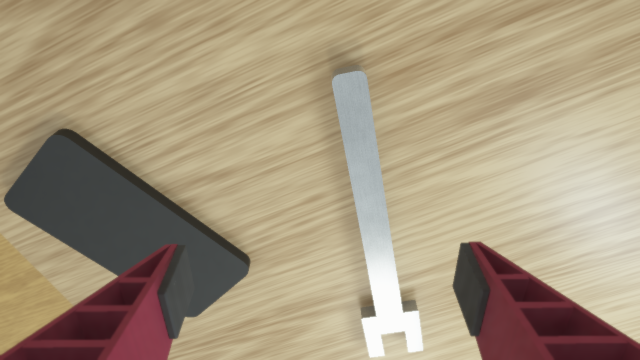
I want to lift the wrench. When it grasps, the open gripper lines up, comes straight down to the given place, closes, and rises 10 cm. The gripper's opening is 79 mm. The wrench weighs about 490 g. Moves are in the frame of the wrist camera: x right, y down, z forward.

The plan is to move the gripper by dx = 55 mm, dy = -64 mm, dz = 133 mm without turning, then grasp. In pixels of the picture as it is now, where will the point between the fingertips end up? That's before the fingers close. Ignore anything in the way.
(413, 116)

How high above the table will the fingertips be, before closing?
5 mm

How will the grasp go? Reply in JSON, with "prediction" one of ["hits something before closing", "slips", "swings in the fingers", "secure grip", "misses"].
{"prediction": "hits something before closing"}

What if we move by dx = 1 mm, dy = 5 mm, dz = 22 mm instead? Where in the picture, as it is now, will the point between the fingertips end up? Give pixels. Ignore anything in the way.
(325, 267)

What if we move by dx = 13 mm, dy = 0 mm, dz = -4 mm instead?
(369, 268)
